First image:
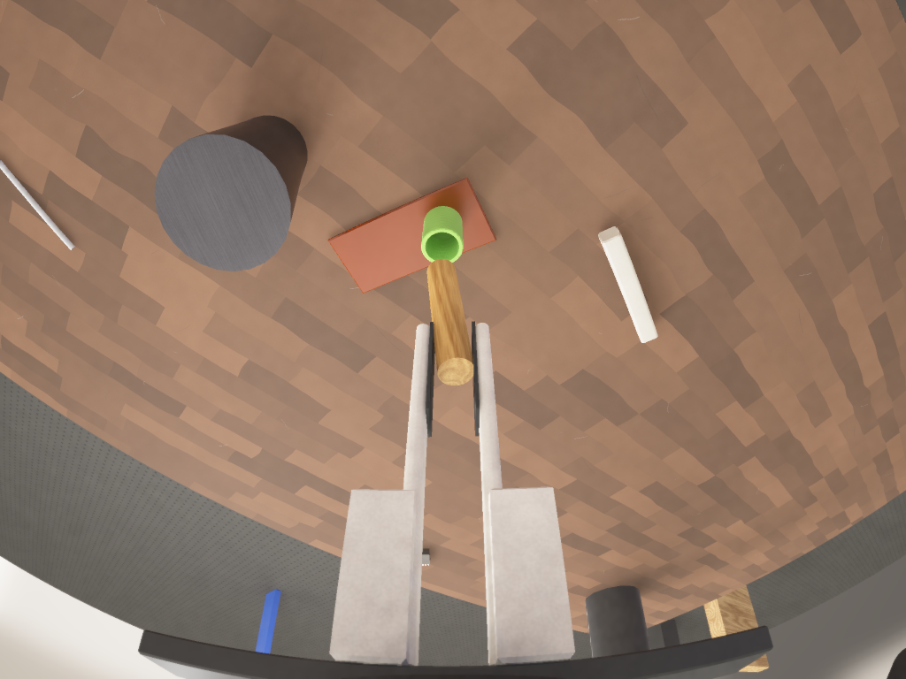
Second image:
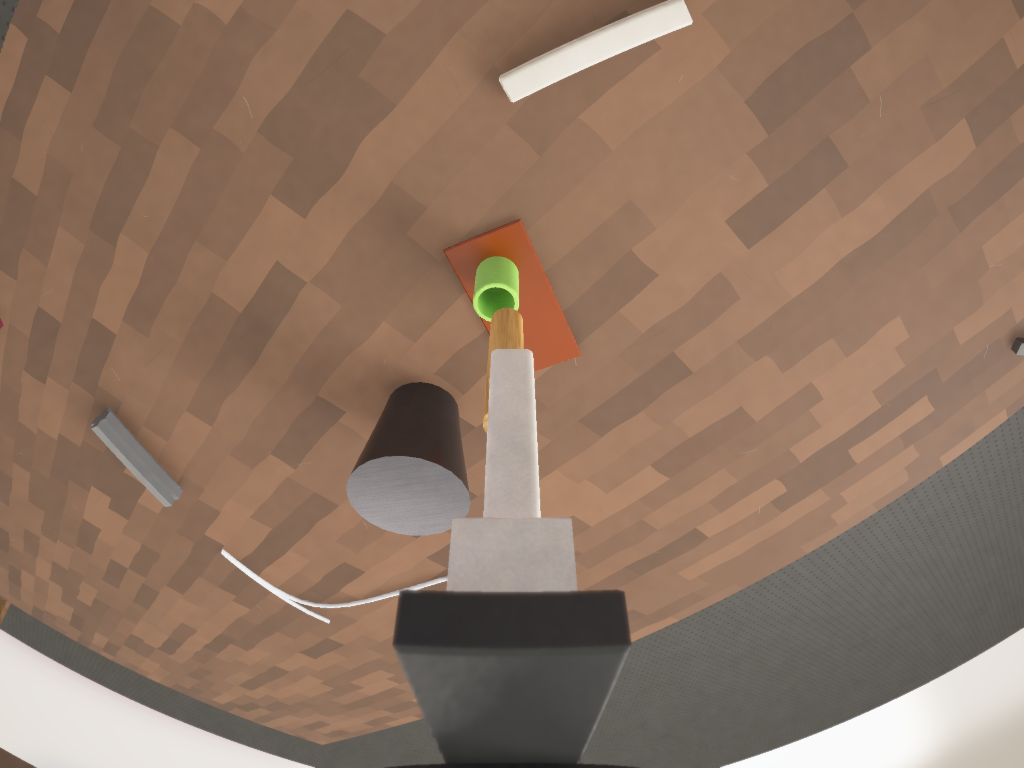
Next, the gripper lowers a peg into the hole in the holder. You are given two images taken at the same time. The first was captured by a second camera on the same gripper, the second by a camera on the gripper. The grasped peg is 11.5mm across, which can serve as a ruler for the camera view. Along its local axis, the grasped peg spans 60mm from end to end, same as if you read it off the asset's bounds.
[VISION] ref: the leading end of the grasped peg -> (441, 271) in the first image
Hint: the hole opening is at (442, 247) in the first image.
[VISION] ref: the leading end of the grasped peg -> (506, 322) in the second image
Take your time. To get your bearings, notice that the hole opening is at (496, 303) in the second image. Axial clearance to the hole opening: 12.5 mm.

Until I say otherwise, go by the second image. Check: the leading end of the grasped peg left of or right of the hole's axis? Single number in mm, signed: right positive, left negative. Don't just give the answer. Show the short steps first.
Leading end at (506, 322), hole at (496, 303)
Gap along the axis ≈ 12.5 mm
Pushed straight in, it lands at (507, 303)
Its miss has a component of 11.2 px right
Scale that way ≈ 2.65 px/mm
Offset = 11.2 / 2.65 = 4.2 mm
Answer: 4.2
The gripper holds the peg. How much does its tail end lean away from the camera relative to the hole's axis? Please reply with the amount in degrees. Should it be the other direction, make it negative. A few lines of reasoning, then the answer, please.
Leading end at (506, 322)
10 mm back along its center line: (506, 335)
If it were straight, that would be at (506, 337)
The difference has a component of 2.2 px toward the camera
At about 2.39 px/mm, that's 2.2 / 2.39 = 0.9 mm
Its tail end leans asin(0.9 / 10) = 5° that way, so its leading end points away from the camera
Answer: -5
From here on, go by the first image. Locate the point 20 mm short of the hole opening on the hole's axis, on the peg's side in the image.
(441, 272)
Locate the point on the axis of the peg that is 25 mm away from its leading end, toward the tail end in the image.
(446, 307)
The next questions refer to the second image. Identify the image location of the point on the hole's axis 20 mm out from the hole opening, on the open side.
(494, 333)
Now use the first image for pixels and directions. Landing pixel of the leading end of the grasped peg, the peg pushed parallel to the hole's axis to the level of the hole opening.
(441, 256)
